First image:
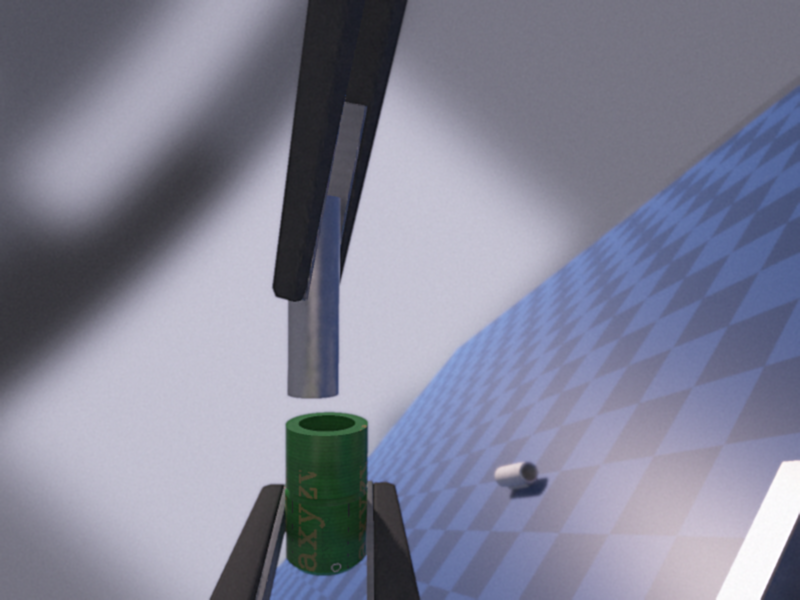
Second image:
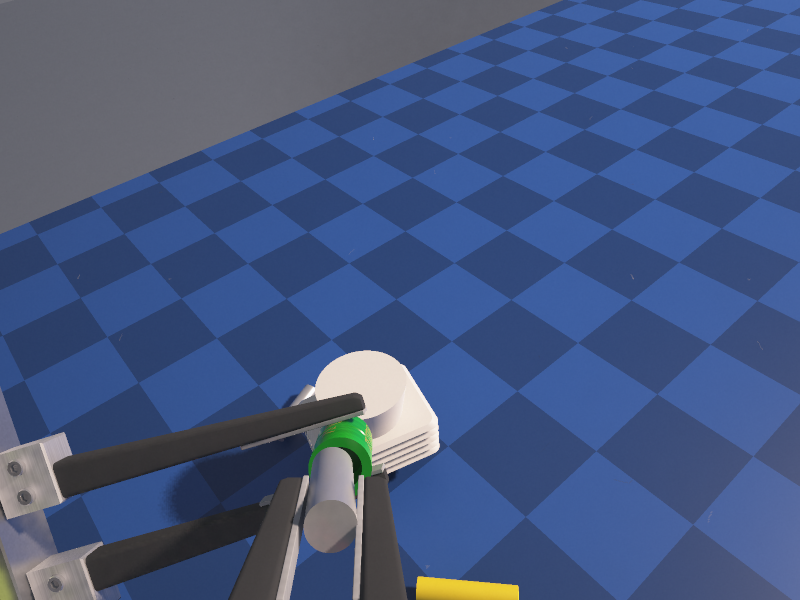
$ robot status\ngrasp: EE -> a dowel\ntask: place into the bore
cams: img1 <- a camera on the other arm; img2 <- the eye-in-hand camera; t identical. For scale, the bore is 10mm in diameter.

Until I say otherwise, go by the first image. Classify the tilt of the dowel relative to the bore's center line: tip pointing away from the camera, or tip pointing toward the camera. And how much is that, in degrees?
4 deg toward

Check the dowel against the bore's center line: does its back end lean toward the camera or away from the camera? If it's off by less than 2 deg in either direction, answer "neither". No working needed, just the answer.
Away

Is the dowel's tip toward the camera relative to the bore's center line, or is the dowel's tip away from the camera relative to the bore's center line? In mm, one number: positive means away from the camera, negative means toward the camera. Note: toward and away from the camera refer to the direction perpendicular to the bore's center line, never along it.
-0.5

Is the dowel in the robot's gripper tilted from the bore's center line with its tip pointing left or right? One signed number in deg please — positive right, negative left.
0

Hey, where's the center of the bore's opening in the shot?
[327, 422]

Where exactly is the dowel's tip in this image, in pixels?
[313, 394]

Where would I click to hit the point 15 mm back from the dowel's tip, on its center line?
[313, 307]

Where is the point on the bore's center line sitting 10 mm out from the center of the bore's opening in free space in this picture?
[327, 366]

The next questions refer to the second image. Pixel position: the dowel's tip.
[332, 467]

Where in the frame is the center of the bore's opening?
[340, 468]

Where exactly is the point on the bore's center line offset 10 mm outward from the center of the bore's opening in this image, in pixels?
[337, 483]

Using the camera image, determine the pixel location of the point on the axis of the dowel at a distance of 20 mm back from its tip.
[331, 498]

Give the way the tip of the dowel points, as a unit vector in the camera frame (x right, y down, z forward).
[-0.10, -0.03, 1.00]

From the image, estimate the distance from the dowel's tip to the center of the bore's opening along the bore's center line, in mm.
5.3

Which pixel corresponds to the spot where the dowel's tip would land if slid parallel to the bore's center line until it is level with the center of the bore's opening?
[333, 459]

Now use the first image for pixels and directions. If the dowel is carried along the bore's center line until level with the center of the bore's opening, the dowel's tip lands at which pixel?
[313, 424]

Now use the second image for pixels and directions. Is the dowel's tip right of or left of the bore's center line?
Left

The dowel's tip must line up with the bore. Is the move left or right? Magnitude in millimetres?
1.8 mm right

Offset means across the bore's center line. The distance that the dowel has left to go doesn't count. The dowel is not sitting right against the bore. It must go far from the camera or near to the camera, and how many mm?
Far from the camera, by 1.7 mm.

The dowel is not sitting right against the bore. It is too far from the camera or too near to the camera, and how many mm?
Too near to the camera, by 1.7 mm.
